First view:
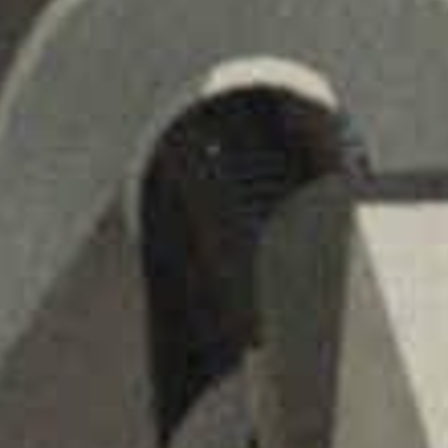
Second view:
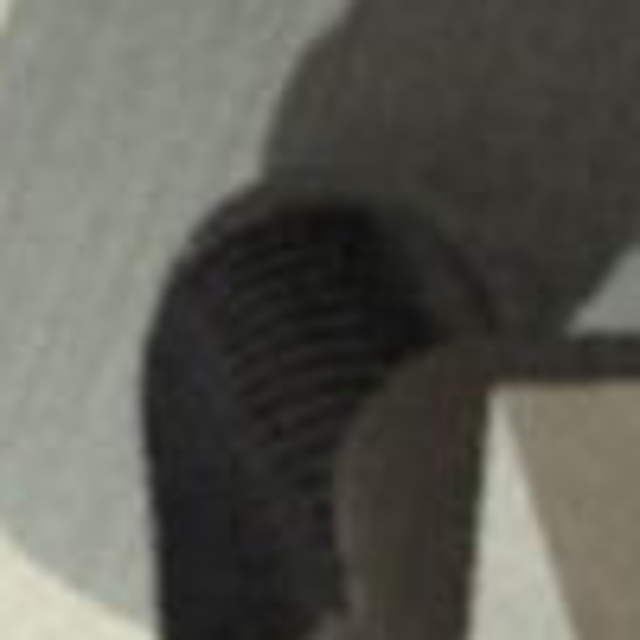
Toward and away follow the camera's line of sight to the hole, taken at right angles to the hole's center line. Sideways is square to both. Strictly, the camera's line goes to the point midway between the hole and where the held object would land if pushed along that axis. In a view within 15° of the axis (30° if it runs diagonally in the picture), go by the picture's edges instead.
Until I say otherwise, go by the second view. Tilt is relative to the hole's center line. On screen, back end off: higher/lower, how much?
Lower, 5°
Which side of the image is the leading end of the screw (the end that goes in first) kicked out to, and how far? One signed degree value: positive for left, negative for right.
15°
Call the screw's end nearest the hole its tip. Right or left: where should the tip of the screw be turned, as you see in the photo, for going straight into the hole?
right
